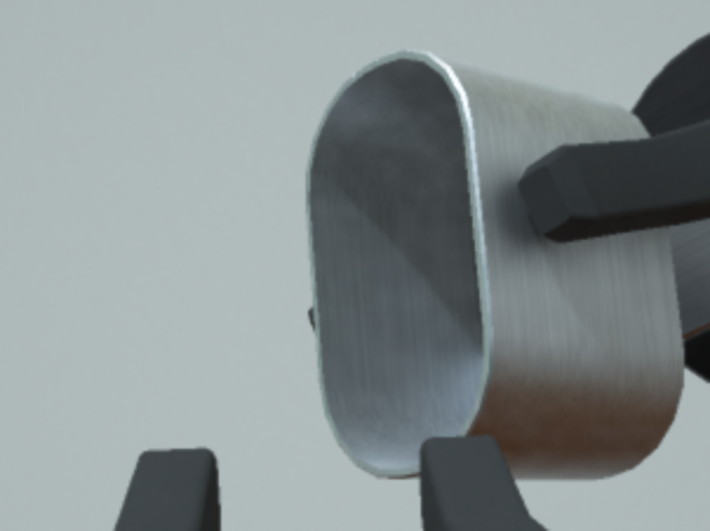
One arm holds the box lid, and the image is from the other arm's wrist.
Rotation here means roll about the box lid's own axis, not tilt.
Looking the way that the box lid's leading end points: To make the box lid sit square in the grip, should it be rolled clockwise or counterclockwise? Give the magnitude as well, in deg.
11.0 degrees clockwise
